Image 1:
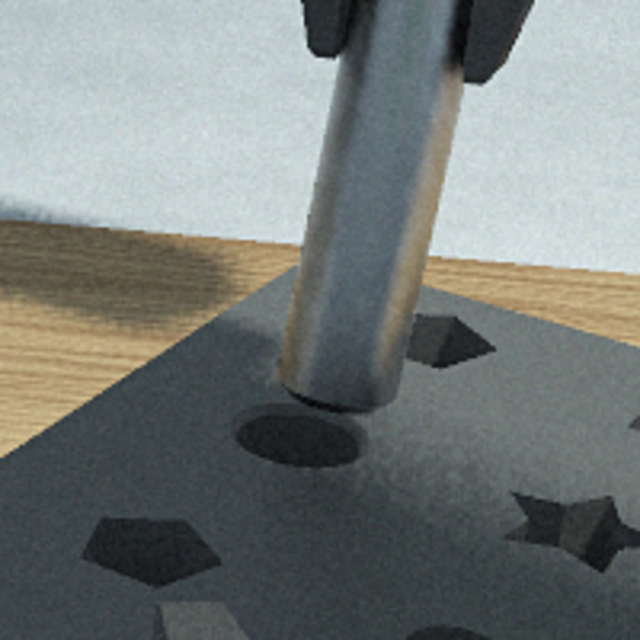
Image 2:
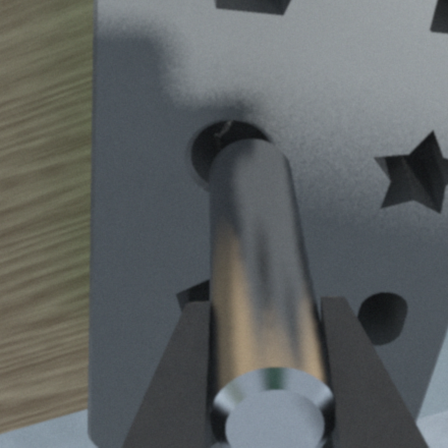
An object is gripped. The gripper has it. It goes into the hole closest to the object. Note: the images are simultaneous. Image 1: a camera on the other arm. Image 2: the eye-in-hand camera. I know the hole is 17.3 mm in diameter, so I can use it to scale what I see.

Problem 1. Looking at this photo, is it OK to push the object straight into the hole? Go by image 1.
Not yet. Swing the object's back end 4° to the left and 6° toward the viewer, pivoting on its tip. Move the object 4 mm to the left. Then slide it straight in.
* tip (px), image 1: (333, 397)
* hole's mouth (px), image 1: (299, 434)
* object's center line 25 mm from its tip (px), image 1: (369, 229)
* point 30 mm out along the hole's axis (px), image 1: (325, 240)
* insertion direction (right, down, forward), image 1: [-0.01, 0.90, 0.44]
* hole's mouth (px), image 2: (231, 158)
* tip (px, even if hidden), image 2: (250, 172)
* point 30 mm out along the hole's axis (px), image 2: (231, 247)
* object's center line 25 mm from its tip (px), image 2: (256, 234)
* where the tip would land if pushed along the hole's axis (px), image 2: (249, 155)
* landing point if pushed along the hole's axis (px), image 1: (327, 439)

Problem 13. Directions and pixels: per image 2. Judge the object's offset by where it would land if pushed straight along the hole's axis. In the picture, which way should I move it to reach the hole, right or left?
left

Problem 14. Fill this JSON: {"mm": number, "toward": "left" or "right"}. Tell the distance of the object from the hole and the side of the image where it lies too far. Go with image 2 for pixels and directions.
{"mm": 4, "toward": "right"}
